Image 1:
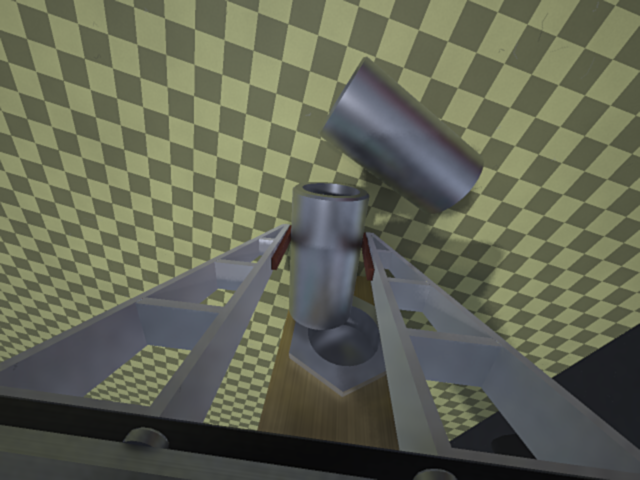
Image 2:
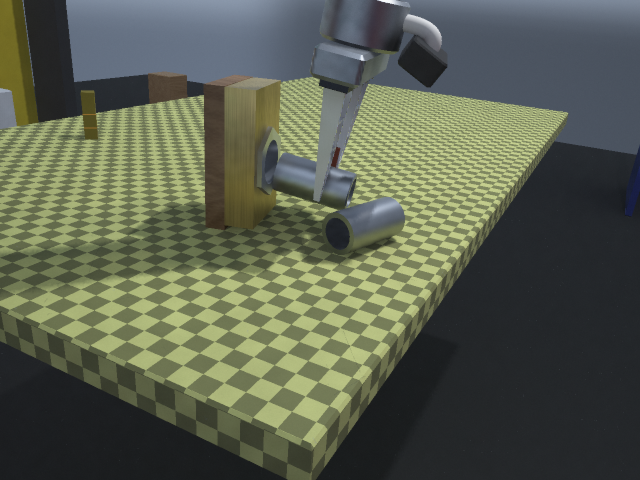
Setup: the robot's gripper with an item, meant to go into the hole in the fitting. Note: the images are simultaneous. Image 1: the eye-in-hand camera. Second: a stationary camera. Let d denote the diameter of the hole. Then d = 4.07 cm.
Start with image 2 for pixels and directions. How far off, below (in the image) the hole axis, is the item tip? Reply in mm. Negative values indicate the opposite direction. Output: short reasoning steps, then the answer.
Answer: Tip at (279, 171), hole at (271, 161)
Gap along the axis ≈ 4.1 mm
Pushed straight in, it lands at (275, 170)
Its miss has a component of 8.3 px down in the image
Scale that way ≈ 1.07 px/mm
Offset = 8.3 / 1.07 = 7.8 mm
Answer: 7.8

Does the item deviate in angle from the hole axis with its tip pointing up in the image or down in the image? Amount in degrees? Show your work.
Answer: Tip at (279, 171)
50 mm back along its center line: (329, 186)
If it were straight, that would be at (331, 178)
The difference has a component of 8.4 px down in the image
At about 1.07 px/mm, that's 8.4 / 1.07 = 7.9 mm
Its back end leans asin(7.9 / 50) = 9° that way, so its tip points up in the image
Answer: 9° up

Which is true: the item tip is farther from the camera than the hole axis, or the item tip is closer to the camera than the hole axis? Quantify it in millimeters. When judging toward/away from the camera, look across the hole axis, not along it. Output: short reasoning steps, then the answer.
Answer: Image 2: tip at (279, 171), hole at (271, 161)
Image 1: tip at (319, 307), hole at (343, 331)
Let g be the gap along the axis, d the offset away from image 2's camera, and s the offset downward in image 2
s ≈ 7.8 mm
In image 2 it looks 8.9 mm out along the axis: 0.96 g + 0.28 d = 8.9
In image 1 it looks -16.0 mm across the axis (right is positive): -0.98 d + 0.2 s = -16.0
Solving: g = 4.0 mm, d = 17.9 mm
Answer: 17.9 mm farther

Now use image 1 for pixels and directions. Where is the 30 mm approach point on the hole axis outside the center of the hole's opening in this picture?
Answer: (348, 292)

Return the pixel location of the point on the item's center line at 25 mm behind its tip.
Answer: (323, 271)

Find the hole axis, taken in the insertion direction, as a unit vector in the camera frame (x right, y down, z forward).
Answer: [-0.03, 0.84, 0.53]

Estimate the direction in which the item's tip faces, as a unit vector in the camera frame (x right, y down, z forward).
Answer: [-0.08, 0.91, 0.40]

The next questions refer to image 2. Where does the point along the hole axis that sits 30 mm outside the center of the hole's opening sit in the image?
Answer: (303, 166)

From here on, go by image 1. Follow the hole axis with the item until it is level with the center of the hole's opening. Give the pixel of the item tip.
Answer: (319, 311)
